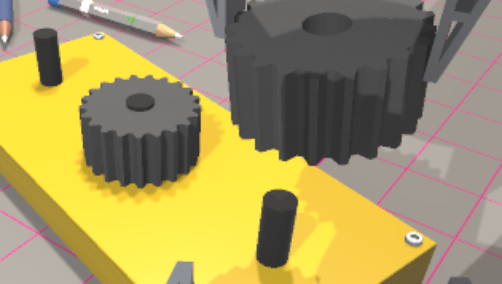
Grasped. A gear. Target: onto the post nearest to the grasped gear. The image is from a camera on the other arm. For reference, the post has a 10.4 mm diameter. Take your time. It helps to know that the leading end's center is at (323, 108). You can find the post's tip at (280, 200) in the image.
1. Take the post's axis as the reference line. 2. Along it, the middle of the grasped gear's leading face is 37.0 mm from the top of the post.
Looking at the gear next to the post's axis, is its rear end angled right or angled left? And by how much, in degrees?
left, 7 degrees
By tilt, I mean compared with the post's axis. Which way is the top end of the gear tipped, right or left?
It's tipped left.
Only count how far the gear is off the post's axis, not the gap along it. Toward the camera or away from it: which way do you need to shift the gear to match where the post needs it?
Away
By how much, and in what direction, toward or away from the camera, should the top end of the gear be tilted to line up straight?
4° away from the camera
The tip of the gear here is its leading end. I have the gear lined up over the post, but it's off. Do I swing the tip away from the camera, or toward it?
Toward the camera.
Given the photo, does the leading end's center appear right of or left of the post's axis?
right
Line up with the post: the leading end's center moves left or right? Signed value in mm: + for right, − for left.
-7.0
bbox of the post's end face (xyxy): [262, 189, 298, 211]
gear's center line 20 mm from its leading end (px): (326, 31)
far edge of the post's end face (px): (282, 189)
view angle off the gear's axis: 56 degrees
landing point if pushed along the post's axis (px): (301, 222)
